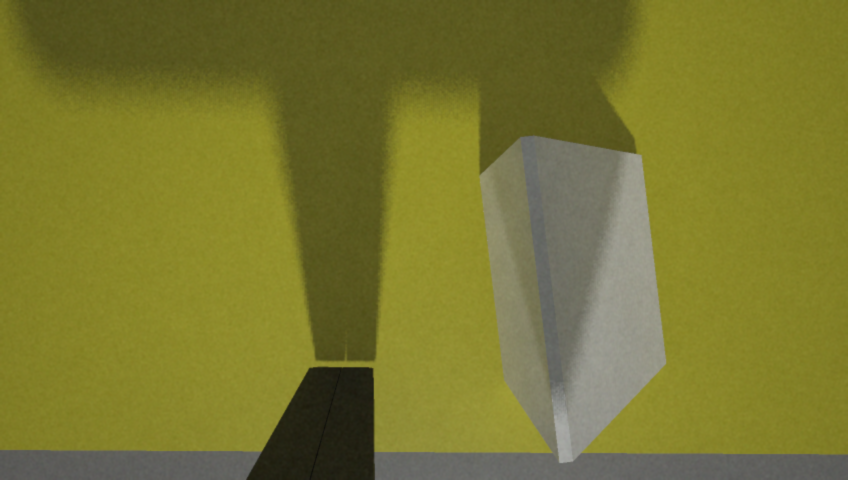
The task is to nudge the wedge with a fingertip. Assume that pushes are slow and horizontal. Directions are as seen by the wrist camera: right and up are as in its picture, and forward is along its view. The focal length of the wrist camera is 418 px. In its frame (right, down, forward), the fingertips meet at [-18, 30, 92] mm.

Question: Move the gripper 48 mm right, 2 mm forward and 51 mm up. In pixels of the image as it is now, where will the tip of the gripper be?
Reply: [560, 148]

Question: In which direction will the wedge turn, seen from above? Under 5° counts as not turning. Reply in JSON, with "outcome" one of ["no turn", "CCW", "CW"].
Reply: {"outcome": "CW"}
